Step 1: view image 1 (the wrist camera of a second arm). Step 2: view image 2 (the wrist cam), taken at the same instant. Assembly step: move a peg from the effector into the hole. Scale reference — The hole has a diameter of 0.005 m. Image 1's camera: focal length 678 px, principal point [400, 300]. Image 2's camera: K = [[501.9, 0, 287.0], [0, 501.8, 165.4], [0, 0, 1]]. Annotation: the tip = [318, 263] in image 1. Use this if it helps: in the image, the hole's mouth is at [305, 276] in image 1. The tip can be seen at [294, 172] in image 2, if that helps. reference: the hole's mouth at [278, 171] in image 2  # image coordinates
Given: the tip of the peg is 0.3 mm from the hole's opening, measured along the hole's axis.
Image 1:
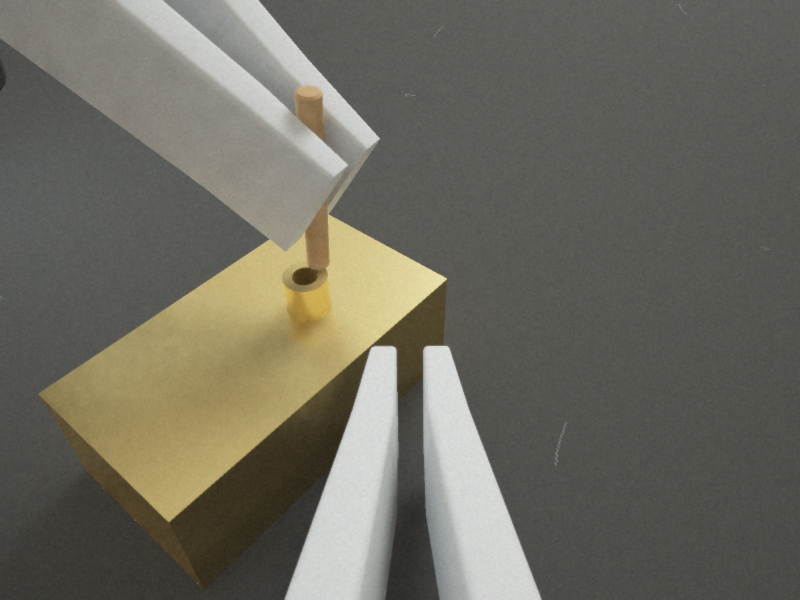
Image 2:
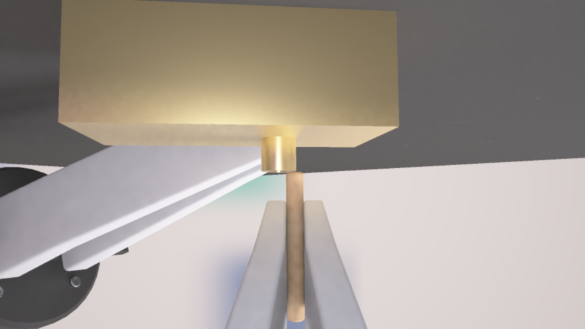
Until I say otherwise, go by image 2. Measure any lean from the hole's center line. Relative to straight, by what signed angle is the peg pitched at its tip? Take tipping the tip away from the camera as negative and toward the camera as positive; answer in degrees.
+3°

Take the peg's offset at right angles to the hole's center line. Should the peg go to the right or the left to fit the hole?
It should go to the left.

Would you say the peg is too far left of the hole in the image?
No

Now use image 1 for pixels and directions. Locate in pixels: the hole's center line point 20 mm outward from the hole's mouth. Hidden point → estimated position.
[292, 188]

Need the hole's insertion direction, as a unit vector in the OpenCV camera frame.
[0.01, 0.71, 0.71]

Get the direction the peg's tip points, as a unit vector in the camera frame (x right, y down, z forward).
[-0.04, 0.69, 0.73]

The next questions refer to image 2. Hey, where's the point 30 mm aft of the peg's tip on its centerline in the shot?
[295, 294]

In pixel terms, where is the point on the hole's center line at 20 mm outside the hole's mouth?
[279, 253]

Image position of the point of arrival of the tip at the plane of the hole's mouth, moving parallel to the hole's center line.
[294, 171]

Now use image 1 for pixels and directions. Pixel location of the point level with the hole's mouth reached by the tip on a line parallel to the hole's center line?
[318, 264]

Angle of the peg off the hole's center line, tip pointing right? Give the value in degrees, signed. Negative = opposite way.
-3
